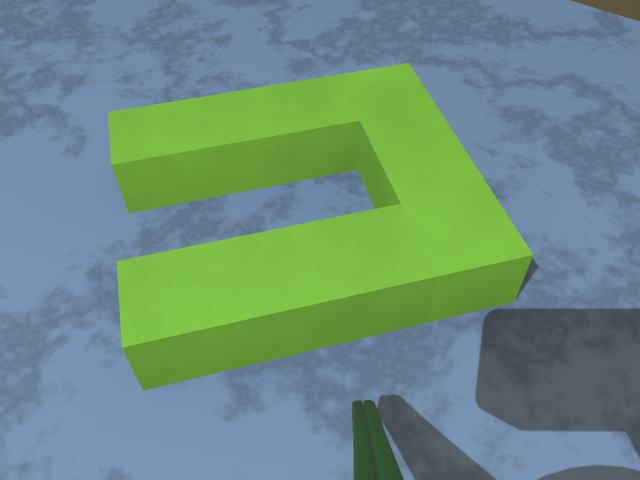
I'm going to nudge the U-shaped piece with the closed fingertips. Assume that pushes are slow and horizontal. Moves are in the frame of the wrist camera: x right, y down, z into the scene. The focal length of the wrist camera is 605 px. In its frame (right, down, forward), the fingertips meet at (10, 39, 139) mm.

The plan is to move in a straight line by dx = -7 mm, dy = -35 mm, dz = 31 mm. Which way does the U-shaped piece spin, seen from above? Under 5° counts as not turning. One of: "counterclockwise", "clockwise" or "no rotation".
no rotation

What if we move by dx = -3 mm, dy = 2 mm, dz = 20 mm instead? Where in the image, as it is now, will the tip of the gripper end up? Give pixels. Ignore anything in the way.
(346, 394)

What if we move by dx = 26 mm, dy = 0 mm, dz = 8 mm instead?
(468, 398)

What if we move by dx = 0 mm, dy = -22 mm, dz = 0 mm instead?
(363, 312)
